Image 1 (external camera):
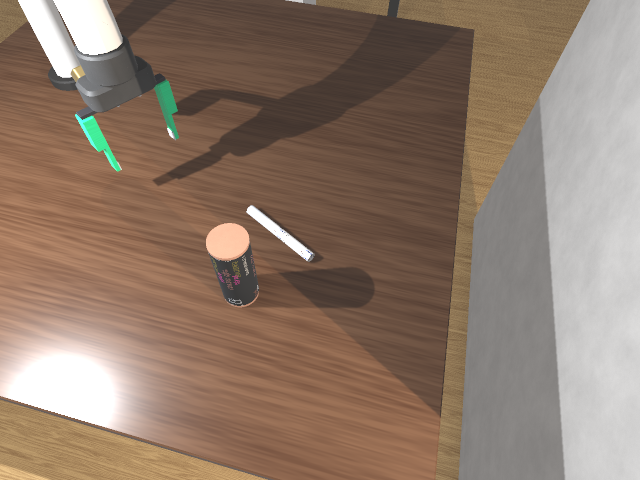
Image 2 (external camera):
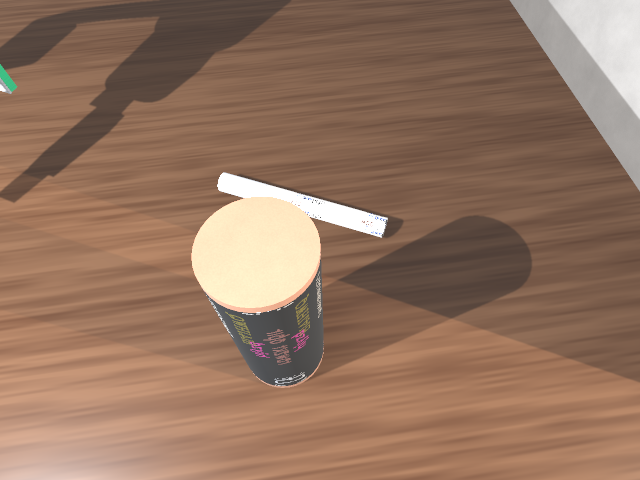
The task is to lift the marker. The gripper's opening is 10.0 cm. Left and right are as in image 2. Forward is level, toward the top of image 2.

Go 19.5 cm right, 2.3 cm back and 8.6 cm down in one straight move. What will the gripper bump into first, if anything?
The table
